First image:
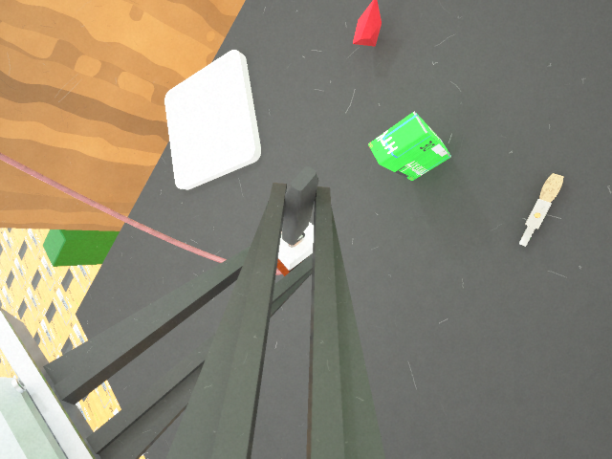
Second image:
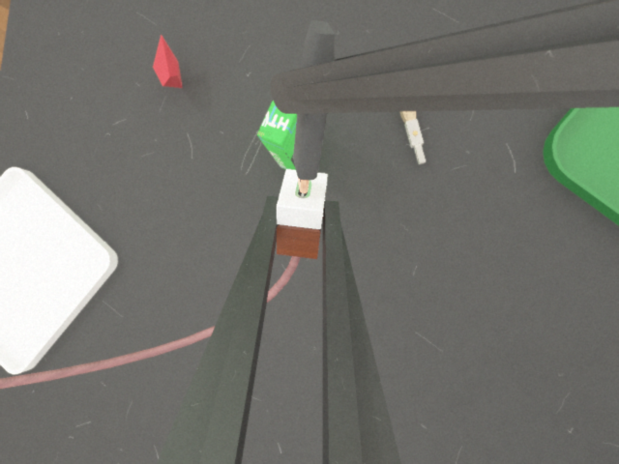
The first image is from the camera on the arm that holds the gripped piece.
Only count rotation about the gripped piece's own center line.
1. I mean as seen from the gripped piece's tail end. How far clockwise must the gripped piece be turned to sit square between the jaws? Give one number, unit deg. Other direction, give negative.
-31.4
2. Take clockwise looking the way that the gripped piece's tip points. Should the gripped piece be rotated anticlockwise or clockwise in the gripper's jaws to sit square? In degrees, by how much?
31.4° anticlockwise
